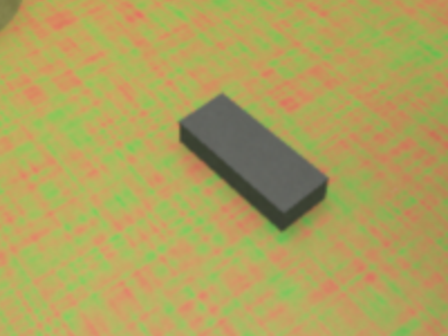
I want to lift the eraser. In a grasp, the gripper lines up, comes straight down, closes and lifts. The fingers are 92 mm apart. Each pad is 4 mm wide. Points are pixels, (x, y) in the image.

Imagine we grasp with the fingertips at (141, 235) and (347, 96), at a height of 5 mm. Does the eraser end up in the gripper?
Yes
